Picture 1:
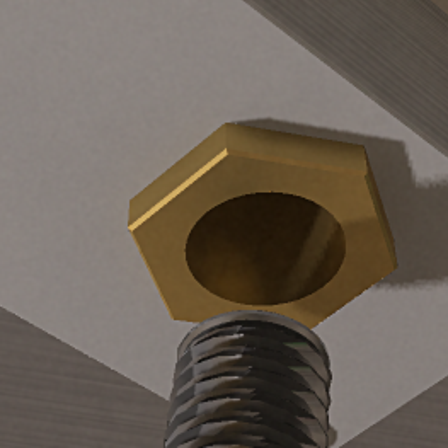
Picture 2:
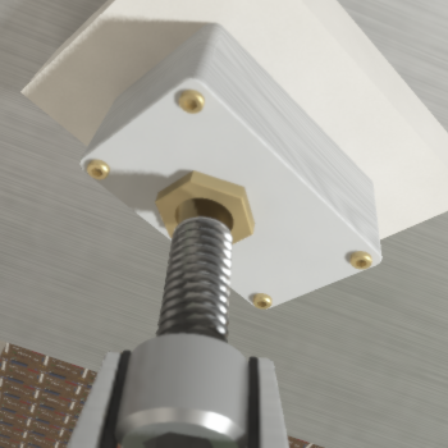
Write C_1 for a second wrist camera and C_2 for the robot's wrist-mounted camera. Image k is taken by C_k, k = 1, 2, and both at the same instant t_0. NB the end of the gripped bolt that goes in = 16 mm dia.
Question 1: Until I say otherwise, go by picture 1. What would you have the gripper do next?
Swing the gripped bolt's rear end 6° to the right, pivoting on its leading end. Move the gripped bolt 1.6 mm to the right and 4.9 mm nearer to the camera. Then slide it straight in.
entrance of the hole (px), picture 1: (266, 250)
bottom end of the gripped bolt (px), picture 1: (255, 358)
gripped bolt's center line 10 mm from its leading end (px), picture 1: (246, 442)
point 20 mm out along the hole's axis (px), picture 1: (273, 407)
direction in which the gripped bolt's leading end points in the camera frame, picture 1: [0.04, -0.57, 0.82]
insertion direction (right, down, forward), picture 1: [-0.07, -0.57, 0.82]
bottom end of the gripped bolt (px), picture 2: (202, 236)
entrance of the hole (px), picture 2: (204, 219)
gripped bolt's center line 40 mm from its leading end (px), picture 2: (186, 394)
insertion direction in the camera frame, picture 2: [0.15, -0.57, 0.81]
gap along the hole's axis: 10.0 mm
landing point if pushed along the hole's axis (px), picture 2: (209, 208)
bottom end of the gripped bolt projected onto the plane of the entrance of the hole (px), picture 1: (252, 283)
